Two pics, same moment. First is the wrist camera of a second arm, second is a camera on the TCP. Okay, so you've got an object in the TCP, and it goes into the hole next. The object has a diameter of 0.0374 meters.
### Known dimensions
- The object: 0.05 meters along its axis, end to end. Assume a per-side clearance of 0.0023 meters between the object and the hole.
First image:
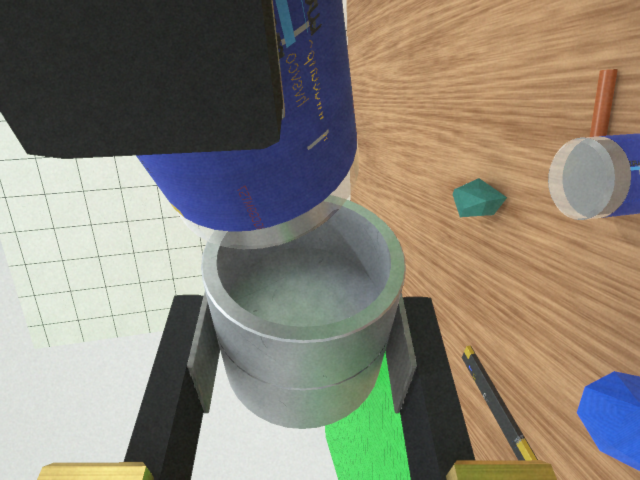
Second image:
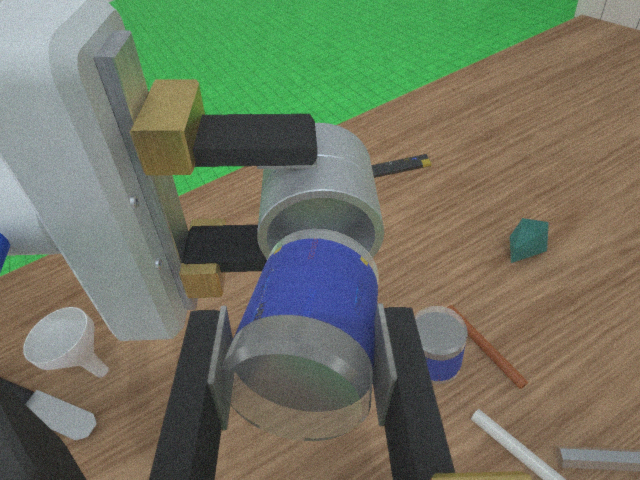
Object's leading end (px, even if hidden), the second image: [322, 272]
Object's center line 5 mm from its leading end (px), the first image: [261, 159]

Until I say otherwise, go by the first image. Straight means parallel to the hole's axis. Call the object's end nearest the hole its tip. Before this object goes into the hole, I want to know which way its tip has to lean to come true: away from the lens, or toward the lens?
Toward the lens

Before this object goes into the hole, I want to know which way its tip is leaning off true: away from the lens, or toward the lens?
Away from the lens
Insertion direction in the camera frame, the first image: [-0.03, 0.71, 0.70]
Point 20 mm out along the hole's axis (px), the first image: [305, 187]
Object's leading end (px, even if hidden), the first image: [267, 176]
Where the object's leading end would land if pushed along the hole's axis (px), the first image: [272, 254]
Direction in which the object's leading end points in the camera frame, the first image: [0.16, 0.55, 0.82]
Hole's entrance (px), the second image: [321, 239]
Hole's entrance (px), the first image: [304, 253]
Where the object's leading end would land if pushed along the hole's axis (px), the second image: [320, 225]
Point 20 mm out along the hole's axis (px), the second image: [323, 279]
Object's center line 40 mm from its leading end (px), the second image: [299, 368]

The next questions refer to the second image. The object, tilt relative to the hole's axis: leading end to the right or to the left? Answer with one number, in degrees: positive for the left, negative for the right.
-10

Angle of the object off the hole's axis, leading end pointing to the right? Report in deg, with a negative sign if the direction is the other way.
10
